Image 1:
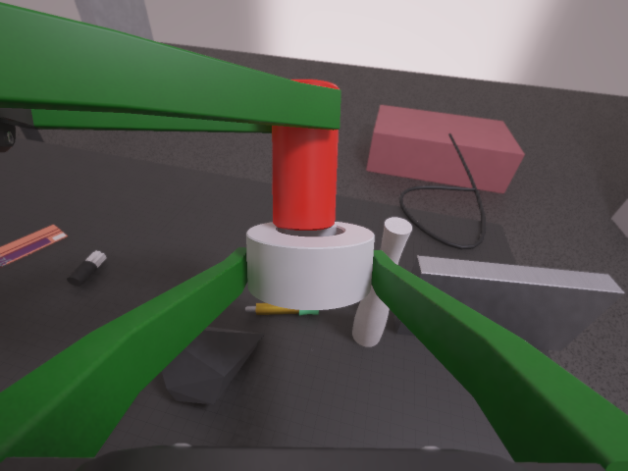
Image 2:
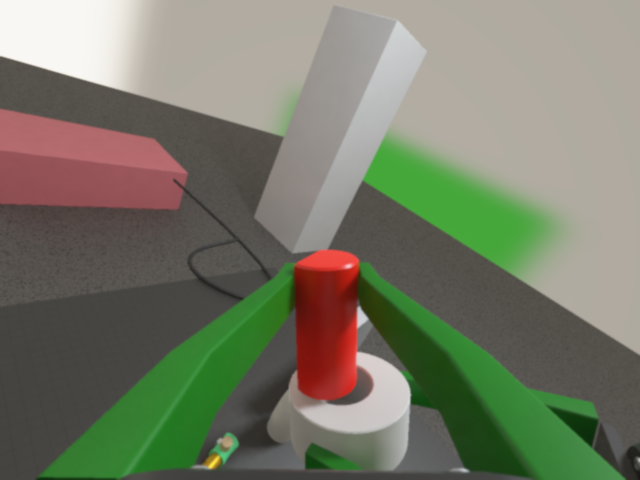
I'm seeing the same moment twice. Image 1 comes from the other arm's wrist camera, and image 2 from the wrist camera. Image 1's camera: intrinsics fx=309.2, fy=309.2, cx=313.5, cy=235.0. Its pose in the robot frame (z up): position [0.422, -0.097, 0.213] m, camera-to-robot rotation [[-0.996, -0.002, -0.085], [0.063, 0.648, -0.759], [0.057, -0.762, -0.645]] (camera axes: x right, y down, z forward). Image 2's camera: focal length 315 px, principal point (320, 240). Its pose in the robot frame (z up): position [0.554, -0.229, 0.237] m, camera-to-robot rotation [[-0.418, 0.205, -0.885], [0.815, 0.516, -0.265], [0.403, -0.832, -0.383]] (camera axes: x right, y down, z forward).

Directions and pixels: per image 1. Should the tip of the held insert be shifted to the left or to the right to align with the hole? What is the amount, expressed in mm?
right, 4 mm

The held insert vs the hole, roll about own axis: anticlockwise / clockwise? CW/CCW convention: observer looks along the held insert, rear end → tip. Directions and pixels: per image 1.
anticlockwise

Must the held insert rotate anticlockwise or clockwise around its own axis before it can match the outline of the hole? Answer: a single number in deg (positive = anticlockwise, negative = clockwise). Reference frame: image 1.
-4

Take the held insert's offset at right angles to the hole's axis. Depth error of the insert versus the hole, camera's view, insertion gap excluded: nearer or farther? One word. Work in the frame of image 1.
farther

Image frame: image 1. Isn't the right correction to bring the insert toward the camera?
Yes
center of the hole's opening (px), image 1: (310, 228)
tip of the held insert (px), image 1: (303, 224)
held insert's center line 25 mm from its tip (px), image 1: (304, 179)
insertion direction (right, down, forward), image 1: [-0.02, 0.97, 0.23]
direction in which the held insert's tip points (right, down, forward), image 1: [-0.02, 0.97, 0.23]
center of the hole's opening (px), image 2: (339, 381)
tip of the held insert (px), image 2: (325, 379)
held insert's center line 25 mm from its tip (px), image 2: (324, 339)
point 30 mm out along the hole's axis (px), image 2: (339, 332)
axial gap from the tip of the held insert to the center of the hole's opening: 1 mm
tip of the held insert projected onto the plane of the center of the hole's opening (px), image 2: (325, 381)
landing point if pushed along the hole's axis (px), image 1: (303, 226)
